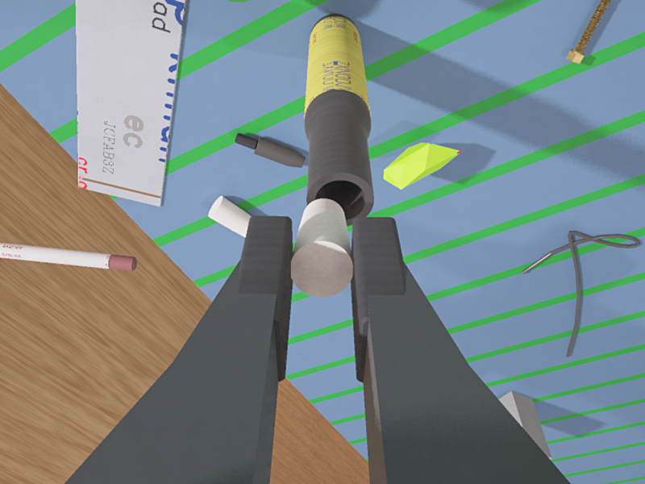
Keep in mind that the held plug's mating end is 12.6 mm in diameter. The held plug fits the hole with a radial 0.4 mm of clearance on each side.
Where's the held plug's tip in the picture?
(323, 218)
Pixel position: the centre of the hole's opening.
(340, 201)
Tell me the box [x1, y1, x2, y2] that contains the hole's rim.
[315, 180, 365, 220]
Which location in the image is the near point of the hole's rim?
(340, 180)
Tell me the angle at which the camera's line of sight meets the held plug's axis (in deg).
21
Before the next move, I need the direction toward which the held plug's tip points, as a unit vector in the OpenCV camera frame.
[0.02, -0.41, 0.91]
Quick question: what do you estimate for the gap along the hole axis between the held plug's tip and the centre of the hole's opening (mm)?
3.1
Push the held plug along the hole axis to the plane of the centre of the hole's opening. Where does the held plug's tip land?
(323, 211)
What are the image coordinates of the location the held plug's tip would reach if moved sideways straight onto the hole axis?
(340, 208)
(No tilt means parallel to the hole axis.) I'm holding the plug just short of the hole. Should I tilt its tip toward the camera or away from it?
Toward the camera.
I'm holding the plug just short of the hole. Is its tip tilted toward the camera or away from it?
Away from the camera.
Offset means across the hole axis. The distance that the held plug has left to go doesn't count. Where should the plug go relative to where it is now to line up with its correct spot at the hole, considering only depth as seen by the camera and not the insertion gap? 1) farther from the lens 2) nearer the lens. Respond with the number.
2
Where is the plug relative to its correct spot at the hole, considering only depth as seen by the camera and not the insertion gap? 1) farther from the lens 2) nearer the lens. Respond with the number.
1
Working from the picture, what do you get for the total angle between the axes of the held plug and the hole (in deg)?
18
